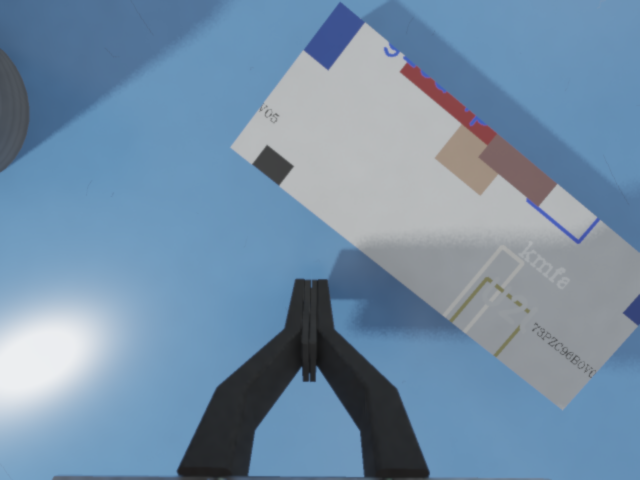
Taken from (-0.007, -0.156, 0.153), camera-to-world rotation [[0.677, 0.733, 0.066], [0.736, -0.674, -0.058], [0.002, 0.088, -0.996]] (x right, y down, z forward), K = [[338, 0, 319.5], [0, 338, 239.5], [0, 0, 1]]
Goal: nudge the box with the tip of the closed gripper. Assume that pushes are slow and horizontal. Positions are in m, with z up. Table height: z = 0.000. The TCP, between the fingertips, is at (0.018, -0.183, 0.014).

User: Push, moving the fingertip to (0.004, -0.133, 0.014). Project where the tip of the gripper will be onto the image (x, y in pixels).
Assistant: (379, 190)

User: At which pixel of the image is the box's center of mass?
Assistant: (446, 216)

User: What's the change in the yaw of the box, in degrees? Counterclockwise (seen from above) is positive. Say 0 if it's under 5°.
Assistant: -19

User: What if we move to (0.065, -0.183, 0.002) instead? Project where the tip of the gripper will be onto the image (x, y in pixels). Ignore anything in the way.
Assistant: (380, 364)

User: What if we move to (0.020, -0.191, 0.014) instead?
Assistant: (300, 312)
